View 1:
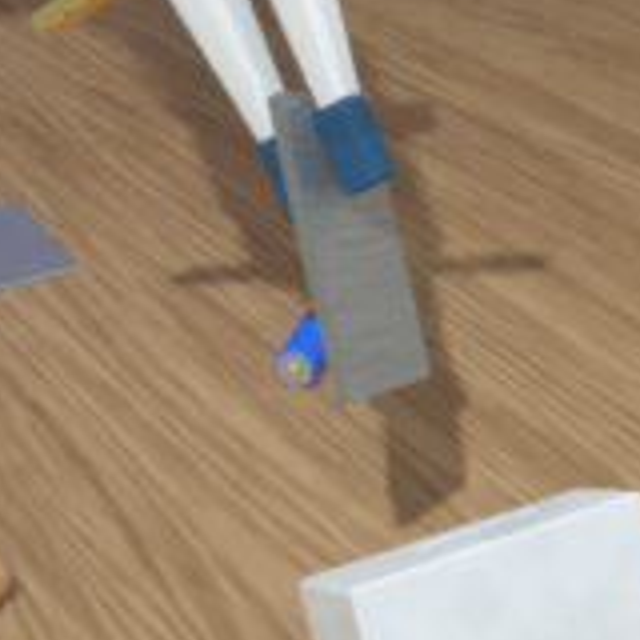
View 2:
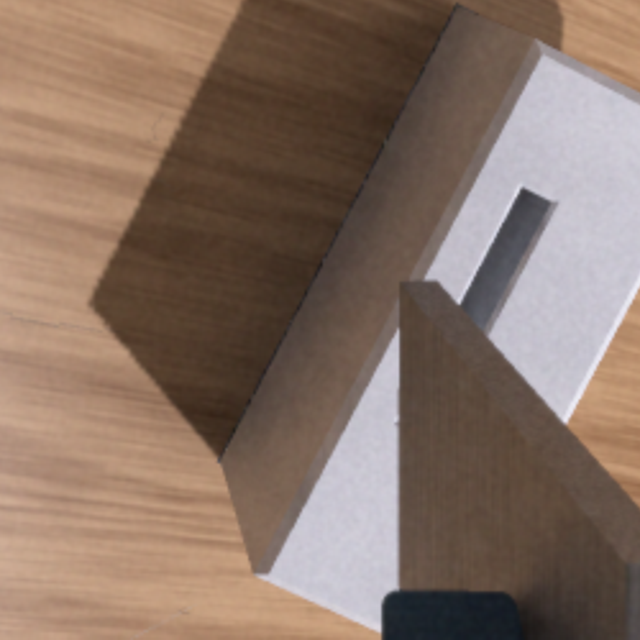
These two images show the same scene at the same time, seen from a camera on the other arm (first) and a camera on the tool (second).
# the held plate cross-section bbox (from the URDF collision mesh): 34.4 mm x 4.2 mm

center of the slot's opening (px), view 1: (480, 527)
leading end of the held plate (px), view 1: (385, 390)
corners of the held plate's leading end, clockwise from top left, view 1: (336, 406), (417, 378), (431, 376), (350, 404)
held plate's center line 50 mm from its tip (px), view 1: (339, 188)
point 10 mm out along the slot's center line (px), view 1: (471, 487)
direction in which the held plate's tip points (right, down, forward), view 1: [0.22, 0.96, 0.15]
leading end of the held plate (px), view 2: (416, 433)
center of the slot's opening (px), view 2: (476, 312)
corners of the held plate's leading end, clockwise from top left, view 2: (398, 280), (436, 279), (434, 582), (397, 584)
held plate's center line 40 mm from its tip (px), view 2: (516, 591)
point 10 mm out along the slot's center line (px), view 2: (496, 334)
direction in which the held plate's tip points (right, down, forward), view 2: [-0.10, -0.11, 0.99]
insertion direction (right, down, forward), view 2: [-0.10, -0.11, 0.99]
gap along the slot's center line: 3.65 cm
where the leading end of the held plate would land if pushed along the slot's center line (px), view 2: (356, 337)
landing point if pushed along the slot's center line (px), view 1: (420, 536)
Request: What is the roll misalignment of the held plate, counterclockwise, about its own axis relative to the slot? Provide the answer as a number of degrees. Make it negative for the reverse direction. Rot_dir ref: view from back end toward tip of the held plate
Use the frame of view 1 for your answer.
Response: 28
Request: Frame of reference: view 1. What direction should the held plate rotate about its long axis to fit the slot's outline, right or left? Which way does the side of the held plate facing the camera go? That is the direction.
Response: left
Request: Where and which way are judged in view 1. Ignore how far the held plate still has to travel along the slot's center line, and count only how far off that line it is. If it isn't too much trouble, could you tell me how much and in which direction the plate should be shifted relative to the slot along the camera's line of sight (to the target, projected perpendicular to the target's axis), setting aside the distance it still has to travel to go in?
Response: 6.9 mm toward the camera
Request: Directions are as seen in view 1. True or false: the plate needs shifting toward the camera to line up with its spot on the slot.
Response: True
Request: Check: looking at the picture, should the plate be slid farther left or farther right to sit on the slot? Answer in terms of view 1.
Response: Farther right
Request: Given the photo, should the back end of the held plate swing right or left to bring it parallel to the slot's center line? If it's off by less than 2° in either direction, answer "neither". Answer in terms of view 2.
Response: neither
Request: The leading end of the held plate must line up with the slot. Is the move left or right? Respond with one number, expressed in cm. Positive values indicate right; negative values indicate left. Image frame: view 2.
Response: 1.59
